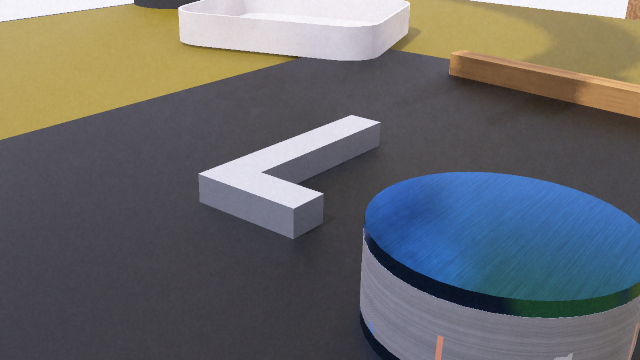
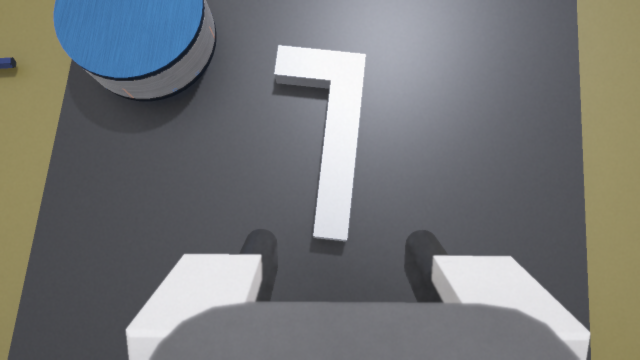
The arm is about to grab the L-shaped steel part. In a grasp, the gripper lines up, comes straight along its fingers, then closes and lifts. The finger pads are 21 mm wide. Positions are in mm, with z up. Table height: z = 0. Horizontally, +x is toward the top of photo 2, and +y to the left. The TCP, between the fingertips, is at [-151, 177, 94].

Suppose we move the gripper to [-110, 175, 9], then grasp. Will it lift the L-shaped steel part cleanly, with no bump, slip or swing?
Yes.
